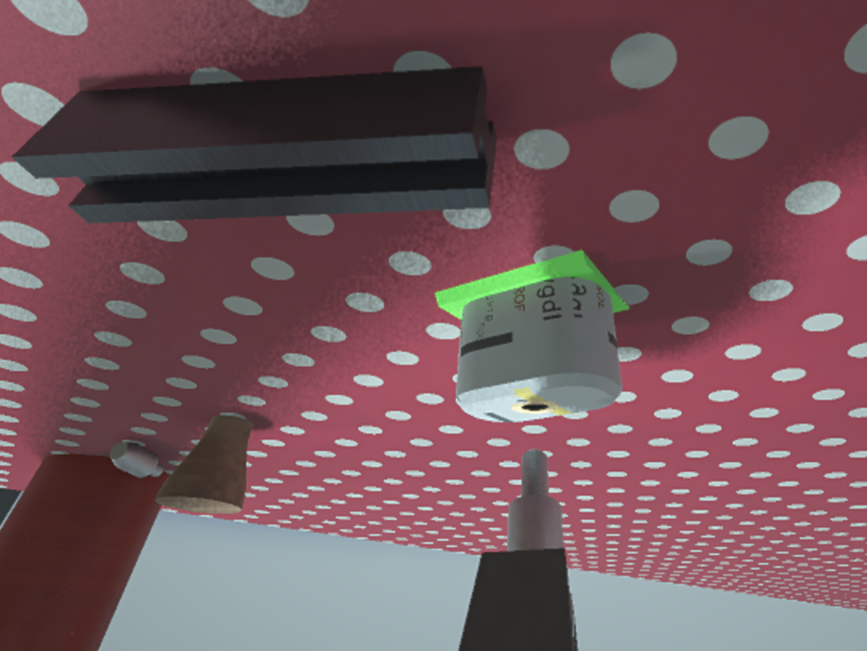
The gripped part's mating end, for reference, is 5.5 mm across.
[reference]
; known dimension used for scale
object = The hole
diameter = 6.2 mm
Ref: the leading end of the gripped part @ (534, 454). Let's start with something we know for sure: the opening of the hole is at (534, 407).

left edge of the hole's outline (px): (521, 407)
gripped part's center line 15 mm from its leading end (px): (535, 531)
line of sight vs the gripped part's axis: 58°
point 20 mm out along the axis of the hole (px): (537, 513)
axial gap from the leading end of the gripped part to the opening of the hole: 9.3 mm
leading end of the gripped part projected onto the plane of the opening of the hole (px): (533, 407)
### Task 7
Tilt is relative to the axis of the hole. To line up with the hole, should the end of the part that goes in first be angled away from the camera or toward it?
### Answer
toward
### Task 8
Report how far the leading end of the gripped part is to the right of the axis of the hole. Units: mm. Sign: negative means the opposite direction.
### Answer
-0.2
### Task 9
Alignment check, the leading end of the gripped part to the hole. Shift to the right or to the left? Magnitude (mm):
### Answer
right, 0.2 mm
